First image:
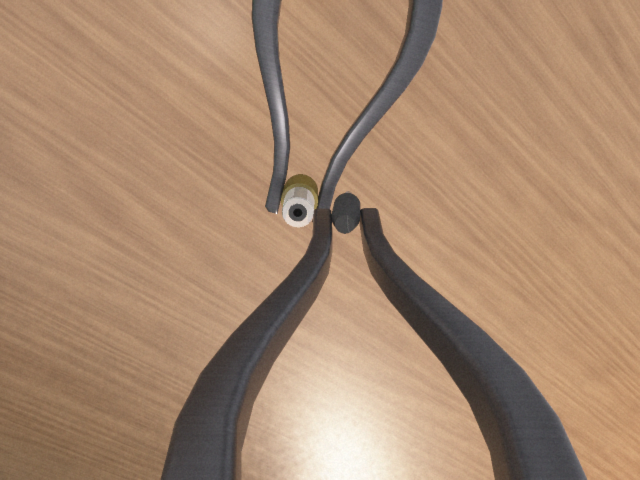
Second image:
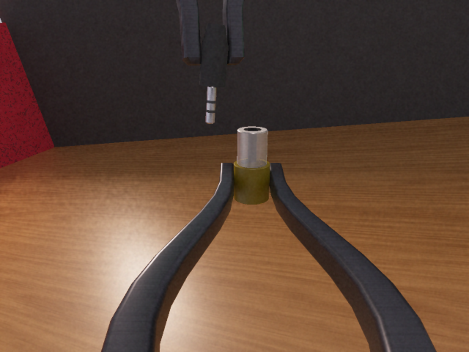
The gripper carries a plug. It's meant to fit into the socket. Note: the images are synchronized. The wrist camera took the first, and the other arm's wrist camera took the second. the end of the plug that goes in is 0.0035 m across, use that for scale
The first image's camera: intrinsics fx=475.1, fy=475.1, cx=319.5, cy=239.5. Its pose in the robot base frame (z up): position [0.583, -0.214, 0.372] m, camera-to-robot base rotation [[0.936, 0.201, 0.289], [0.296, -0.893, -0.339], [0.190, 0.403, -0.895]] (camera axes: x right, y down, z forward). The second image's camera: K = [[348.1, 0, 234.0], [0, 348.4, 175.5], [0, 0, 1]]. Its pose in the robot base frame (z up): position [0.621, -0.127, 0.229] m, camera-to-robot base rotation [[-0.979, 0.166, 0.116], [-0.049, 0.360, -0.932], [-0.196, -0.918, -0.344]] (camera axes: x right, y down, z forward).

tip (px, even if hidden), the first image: [348, 195]
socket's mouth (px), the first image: [297, 212]
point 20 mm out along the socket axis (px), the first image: [295, 230]
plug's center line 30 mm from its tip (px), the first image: [345, 219]
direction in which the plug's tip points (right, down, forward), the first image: [0.09, -0.35, 0.93]
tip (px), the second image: [209, 123]
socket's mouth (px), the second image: [252, 129]
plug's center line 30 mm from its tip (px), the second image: [215, 38]
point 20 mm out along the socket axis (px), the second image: [253, 80]
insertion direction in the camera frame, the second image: [0.00, 0.94, 0.34]
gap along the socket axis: 5.3 mm
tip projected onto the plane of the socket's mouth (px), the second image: [210, 136]
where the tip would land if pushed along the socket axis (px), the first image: [347, 191]

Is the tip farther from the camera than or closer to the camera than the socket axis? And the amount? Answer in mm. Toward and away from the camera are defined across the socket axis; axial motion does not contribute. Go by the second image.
closer, 13.4 mm

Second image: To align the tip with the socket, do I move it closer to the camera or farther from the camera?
farther

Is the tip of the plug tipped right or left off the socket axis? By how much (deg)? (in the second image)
left, 5 degrees

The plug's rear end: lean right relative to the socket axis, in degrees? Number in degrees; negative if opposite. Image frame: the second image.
5

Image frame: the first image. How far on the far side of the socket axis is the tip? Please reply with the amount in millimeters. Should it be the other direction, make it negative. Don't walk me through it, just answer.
-8.8

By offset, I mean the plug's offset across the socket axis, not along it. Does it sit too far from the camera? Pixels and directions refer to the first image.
No.
